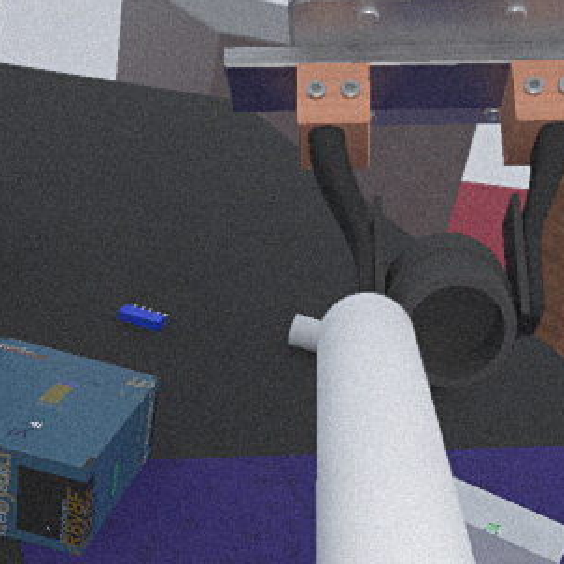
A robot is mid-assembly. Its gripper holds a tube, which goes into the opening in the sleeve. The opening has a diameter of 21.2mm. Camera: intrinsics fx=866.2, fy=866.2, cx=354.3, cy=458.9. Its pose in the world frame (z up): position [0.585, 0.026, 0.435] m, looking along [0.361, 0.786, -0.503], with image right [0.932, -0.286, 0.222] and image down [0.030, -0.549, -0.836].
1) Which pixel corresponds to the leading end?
x=365, y=339
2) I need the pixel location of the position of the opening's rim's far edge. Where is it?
x=462, y=377
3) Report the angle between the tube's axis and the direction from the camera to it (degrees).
22°
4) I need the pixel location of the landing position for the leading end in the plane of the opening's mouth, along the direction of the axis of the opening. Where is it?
x=365, y=336
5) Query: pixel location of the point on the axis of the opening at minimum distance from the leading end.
x=456, y=336
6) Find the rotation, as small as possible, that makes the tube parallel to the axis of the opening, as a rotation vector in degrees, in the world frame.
[2, -1, -1]
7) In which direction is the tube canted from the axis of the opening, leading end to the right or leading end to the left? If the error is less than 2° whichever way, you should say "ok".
ok
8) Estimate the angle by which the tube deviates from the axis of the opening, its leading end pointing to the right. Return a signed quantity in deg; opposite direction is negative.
-2
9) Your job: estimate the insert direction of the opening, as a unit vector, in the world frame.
[0.28, 0.96, -0.01]
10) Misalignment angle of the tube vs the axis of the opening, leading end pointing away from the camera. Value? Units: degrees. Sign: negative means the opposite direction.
1
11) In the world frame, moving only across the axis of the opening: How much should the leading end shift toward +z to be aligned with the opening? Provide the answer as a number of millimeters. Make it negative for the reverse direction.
4.9
